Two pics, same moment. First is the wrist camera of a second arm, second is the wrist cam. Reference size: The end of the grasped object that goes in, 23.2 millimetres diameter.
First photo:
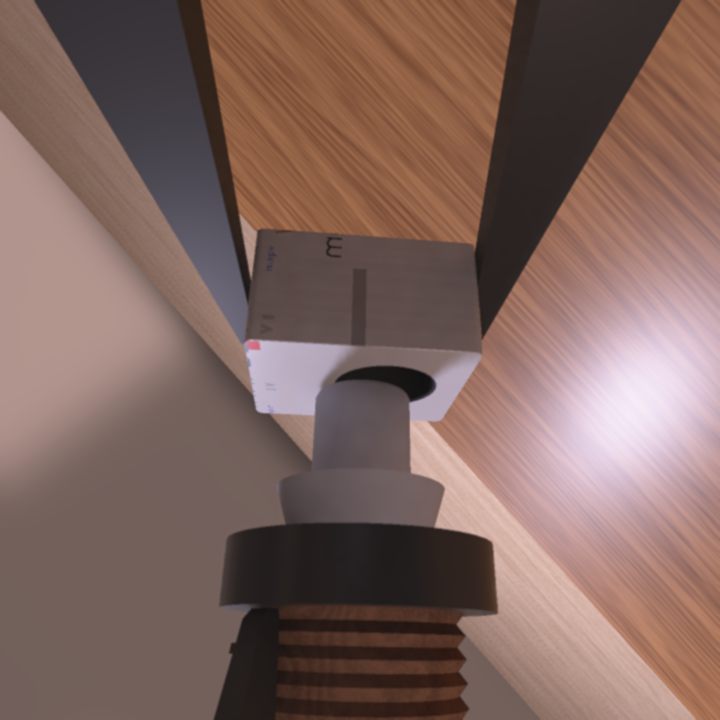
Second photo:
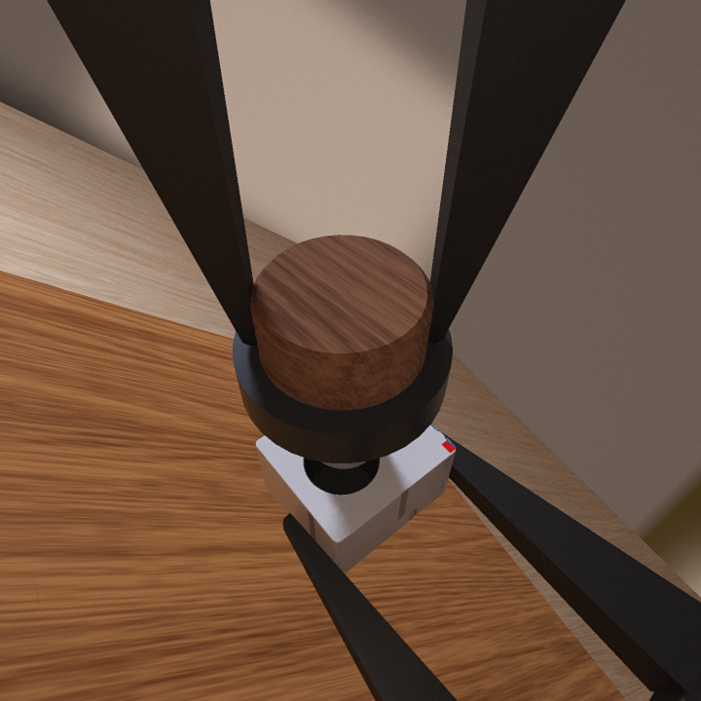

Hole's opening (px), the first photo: (385, 386)
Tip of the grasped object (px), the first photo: (362, 397)
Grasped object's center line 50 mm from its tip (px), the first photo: (358, 618)
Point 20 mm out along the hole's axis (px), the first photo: (385, 468)
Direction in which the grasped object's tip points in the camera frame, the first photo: [0.02, -0.90, 0.43]
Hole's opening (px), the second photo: (341, 459)
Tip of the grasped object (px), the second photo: (343, 438)
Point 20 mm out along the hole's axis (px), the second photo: (340, 425)
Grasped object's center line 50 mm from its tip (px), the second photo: (342, 337)
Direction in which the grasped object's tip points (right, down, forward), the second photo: [0.00, 0.66, 0.75]
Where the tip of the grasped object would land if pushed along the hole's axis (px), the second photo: (343, 440)
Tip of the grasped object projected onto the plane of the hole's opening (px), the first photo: (362, 393)

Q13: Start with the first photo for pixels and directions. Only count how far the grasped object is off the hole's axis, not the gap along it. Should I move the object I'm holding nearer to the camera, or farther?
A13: I should move it nearer.

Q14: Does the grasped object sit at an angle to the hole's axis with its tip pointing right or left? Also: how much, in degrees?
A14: 0 deg

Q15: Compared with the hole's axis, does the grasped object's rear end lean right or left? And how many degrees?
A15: 0 deg

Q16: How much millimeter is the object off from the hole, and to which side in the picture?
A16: 5.5 mm to the left
